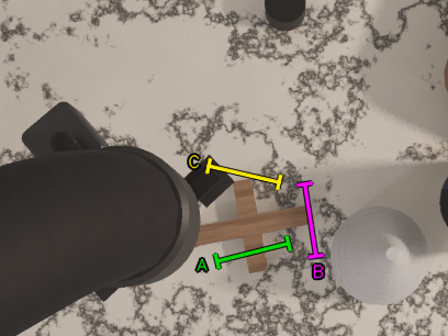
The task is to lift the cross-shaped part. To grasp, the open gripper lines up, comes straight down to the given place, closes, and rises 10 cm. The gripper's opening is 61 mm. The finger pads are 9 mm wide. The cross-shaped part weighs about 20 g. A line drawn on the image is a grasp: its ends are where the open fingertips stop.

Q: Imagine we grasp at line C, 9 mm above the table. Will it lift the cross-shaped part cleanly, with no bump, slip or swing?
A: No.
